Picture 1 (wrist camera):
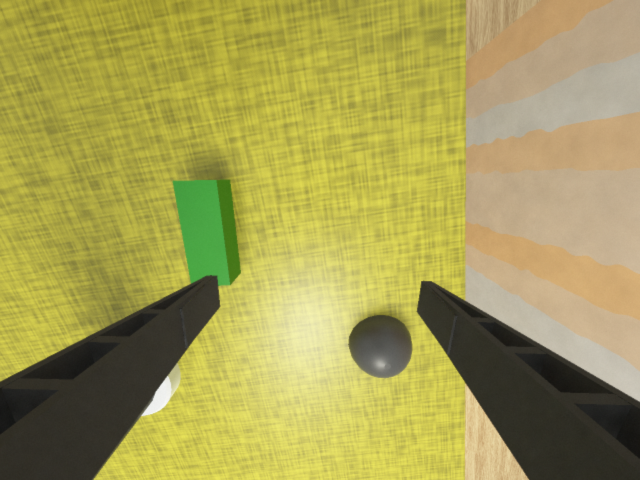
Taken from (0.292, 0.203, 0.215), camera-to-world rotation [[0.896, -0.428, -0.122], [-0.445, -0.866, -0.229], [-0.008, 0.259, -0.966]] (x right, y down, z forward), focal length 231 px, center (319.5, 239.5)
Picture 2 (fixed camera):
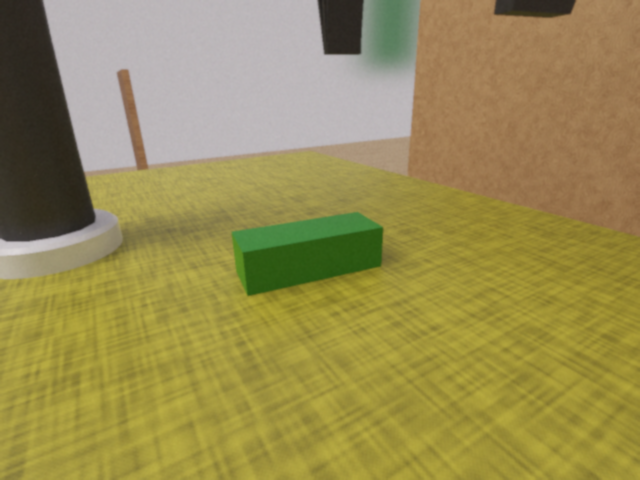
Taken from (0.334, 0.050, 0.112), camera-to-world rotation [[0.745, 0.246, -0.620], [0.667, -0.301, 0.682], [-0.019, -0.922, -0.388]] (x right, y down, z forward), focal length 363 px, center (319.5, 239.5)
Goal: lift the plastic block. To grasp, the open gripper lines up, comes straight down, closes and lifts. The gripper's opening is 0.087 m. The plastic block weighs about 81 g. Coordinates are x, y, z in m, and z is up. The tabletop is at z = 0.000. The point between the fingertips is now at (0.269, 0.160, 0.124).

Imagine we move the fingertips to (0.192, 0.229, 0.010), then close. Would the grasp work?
Yes
